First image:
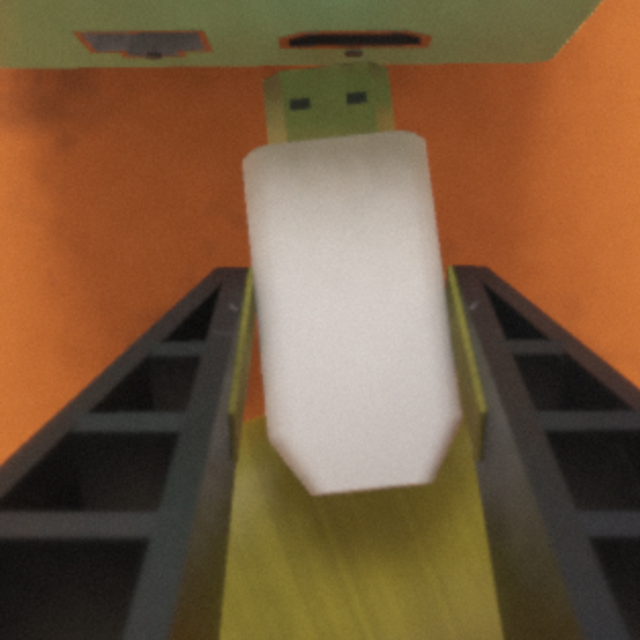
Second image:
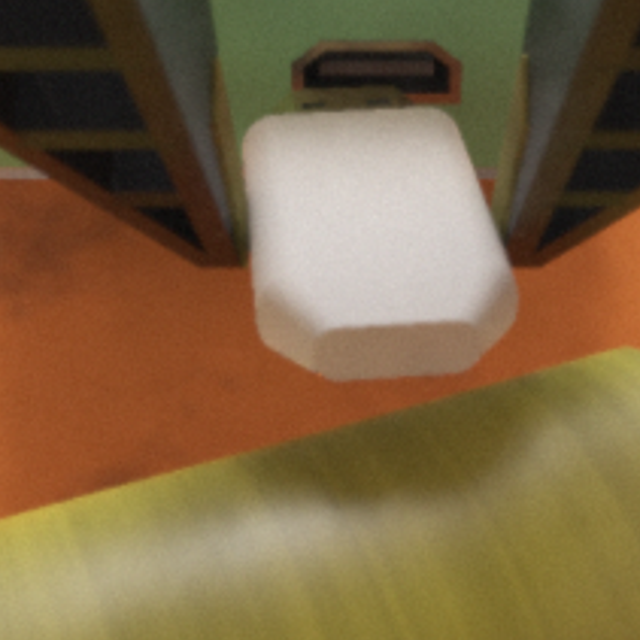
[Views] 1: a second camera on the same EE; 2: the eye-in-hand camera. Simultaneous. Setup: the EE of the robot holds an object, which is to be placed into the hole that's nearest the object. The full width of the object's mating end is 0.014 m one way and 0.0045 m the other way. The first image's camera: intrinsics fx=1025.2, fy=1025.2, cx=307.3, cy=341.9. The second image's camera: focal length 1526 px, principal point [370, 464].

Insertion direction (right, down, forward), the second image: [0.00, -0.75, 0.67]
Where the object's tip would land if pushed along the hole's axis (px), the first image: [324, 44]
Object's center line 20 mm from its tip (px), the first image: [344, 245]
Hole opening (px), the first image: [354, 39]
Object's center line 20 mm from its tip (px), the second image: [362, 197]
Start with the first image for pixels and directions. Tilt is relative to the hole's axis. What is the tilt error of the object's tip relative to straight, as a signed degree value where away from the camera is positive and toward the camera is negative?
+13°
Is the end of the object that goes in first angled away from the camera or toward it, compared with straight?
away
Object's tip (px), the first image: [324, 74]
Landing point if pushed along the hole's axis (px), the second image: [342, 89]
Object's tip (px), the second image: [342, 109]
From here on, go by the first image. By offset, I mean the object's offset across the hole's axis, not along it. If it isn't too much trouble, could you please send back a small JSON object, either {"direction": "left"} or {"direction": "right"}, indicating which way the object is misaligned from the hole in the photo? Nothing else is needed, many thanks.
{"direction": "left"}
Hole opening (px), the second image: [376, 72]
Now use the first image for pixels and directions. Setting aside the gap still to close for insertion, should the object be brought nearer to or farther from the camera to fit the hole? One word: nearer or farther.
nearer
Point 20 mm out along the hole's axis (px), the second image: [377, 200]
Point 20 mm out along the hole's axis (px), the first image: [355, 222]
